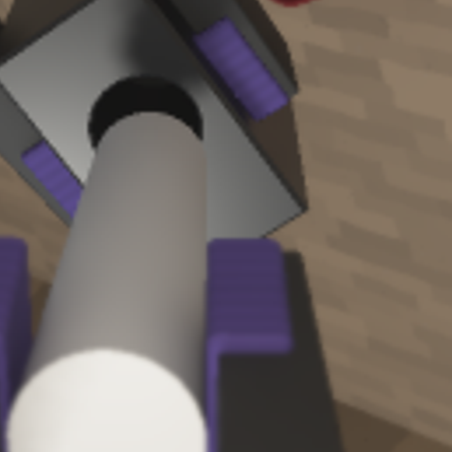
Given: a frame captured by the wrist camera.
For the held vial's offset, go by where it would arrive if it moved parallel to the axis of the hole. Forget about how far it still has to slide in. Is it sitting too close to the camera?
Yes

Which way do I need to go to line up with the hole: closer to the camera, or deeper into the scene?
Deeper into the scene.

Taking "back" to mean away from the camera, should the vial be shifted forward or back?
back

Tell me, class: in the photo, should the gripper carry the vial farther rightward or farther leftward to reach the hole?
It should carry it farther leftward.

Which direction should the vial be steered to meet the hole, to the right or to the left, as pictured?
It should be steered to the left.

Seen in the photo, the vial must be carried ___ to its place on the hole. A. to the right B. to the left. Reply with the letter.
B

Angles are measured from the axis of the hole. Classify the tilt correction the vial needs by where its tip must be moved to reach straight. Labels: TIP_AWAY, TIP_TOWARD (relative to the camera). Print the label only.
TIP_TOWARD

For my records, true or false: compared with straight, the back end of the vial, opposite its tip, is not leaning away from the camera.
True

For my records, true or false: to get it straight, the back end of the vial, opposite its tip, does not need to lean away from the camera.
False
